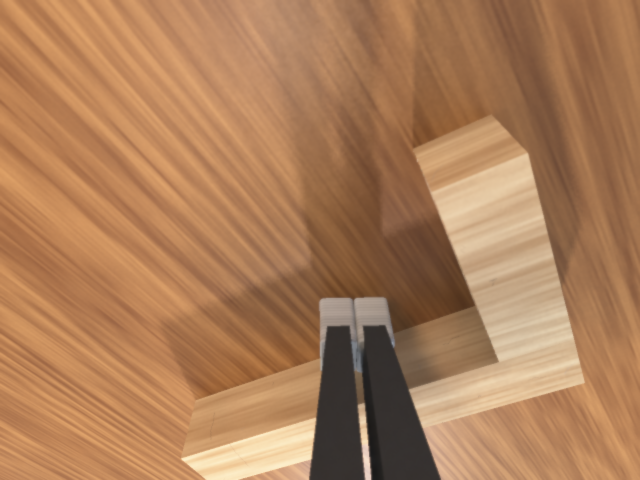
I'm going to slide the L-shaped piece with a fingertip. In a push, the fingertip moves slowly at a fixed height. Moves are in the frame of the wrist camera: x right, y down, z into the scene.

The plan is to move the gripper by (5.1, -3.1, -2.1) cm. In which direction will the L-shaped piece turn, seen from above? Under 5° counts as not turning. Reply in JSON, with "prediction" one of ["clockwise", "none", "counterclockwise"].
{"prediction": "clockwise"}

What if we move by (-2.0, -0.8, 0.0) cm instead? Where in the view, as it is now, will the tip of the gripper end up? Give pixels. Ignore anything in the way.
(289, 288)
